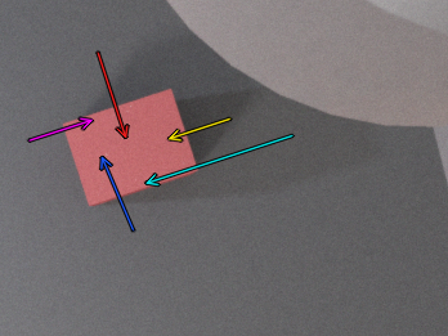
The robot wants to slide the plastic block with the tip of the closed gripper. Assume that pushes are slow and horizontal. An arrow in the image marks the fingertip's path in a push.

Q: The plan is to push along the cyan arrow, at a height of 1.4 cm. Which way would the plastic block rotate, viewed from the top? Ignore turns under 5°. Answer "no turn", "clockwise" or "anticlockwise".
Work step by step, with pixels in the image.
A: The push goes from (292, 135) to (147, 183).
In the image, it goes mostly left.
The center of mass is at (130, 150).
The push's line passes below the center of mass.
Pushing left, below the center of mass, turns it clockwise.
Answer: clockwise
